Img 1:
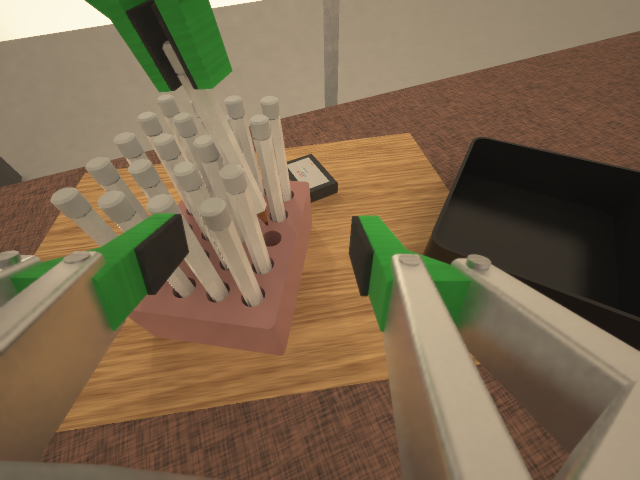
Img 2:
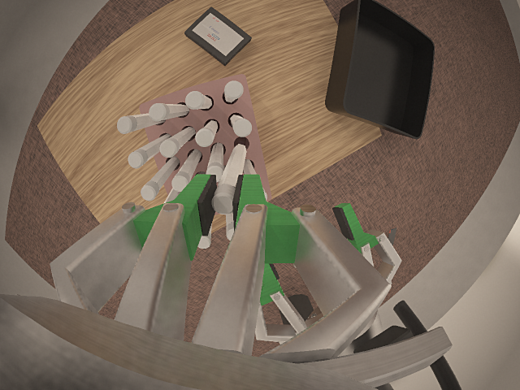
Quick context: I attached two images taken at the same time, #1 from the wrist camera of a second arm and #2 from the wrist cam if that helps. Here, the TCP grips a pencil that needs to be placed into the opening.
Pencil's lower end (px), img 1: (267, 224)
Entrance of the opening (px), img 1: (271, 238)
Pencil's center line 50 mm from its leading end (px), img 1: (233, 156)
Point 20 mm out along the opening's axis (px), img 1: (265, 217)
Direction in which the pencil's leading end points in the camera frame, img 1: [0.21, 0.61, 0.76]
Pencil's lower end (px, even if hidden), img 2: (241, 145)
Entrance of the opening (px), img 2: (241, 144)
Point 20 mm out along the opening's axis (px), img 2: (243, 148)
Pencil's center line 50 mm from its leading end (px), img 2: (235, 164)
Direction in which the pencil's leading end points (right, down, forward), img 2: [-0.01, -0.45, 0.89]
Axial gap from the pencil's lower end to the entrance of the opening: 1.2 cm
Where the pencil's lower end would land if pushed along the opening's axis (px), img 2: (240, 143)
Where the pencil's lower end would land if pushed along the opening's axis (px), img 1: (270, 237)

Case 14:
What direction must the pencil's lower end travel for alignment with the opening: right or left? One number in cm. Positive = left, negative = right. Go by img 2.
-0.1

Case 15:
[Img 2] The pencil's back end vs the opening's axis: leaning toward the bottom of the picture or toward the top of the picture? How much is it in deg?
Down, 3°

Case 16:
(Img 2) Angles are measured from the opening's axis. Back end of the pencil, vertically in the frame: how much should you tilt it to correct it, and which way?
3°, up

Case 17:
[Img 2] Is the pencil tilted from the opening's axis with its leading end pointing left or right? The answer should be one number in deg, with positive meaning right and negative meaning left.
+9

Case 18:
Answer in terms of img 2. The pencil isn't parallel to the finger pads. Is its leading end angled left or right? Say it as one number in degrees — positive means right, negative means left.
0

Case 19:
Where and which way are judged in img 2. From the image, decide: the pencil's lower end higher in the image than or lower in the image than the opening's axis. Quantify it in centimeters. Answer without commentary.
Higher, 0.1 cm
